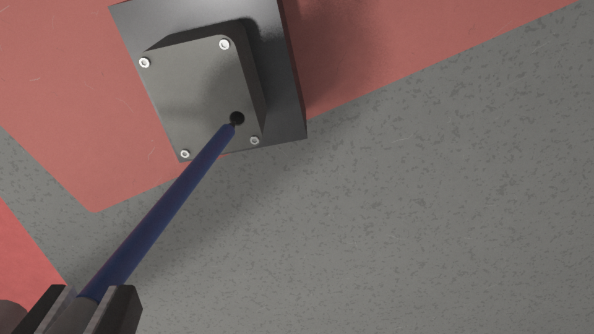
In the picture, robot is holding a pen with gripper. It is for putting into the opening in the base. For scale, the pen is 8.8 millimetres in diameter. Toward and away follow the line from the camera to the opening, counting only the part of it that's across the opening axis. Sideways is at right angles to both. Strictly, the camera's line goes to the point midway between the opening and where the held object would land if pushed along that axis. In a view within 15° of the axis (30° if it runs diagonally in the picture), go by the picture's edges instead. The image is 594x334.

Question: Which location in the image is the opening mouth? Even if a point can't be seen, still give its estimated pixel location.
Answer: [237, 118]
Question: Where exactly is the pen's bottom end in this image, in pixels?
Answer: [235, 121]
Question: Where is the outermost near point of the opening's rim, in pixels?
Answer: [239, 112]
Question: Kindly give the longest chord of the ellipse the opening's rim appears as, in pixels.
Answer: 15 px
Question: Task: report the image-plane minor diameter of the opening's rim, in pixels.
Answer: 13 px
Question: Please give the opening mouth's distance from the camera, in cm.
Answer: 22.7 cm
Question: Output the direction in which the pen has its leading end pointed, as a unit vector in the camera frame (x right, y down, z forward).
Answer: [0.17, -0.51, 0.84]
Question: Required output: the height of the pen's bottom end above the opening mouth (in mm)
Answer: 7.9 mm
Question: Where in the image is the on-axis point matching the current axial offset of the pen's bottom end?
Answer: [235, 123]
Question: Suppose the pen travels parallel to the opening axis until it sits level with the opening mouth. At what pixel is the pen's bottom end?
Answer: [236, 116]
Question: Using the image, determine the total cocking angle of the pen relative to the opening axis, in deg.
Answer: 10°
